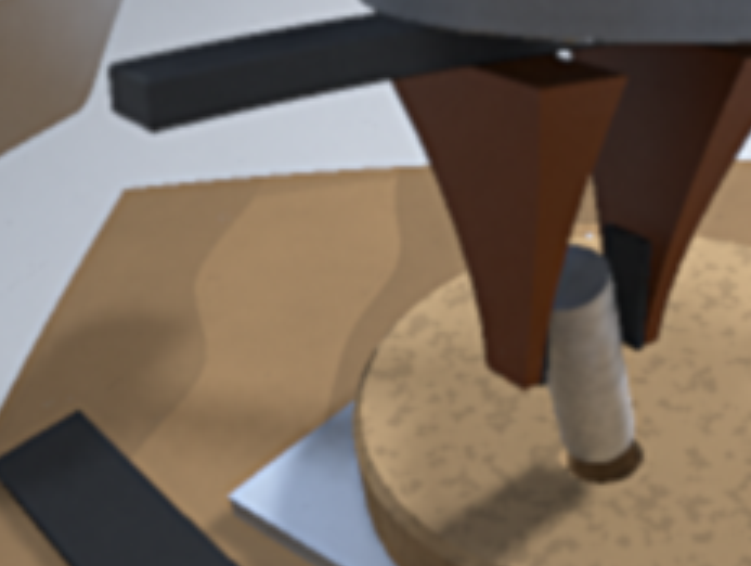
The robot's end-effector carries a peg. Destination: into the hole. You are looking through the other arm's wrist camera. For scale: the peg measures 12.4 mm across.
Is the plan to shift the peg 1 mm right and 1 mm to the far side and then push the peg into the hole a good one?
No. Swing the peg's top 6° right and 16° to the far side, pivoting on its tip. Then make that move, and guide it straight in.
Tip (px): [597, 430]
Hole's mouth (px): [602, 456]
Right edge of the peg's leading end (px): [634, 428]
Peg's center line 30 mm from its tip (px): [574, 319]
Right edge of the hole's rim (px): [639, 455]
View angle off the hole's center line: 49°
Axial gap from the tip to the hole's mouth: 7 mm
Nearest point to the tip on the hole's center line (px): [602, 425]
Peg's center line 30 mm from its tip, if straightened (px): [595, 279]
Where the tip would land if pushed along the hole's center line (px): [597, 461]
